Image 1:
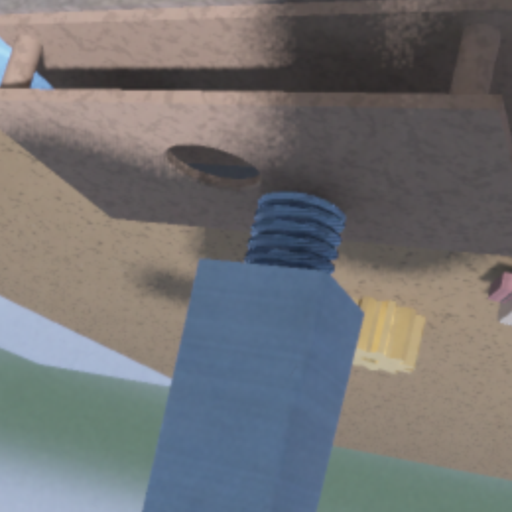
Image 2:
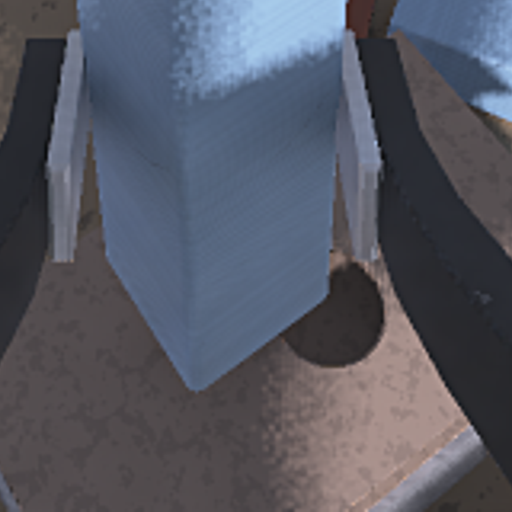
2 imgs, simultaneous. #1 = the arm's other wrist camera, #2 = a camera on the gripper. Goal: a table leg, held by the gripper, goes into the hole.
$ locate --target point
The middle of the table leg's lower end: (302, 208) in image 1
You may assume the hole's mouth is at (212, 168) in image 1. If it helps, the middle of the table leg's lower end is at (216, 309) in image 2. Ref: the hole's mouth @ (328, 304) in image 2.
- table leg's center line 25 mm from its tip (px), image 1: (269, 347)
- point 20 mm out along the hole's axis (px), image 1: (182, 276)
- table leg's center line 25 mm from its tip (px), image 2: (214, 240)
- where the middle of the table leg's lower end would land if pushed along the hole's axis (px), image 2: (216, 315)
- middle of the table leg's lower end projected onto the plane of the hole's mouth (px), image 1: (305, 194)
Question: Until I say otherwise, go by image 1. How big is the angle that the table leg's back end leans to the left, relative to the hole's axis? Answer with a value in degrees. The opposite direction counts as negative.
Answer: -1
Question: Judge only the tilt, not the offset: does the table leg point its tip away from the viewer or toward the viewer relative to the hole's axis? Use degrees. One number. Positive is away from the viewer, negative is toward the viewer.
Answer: -1
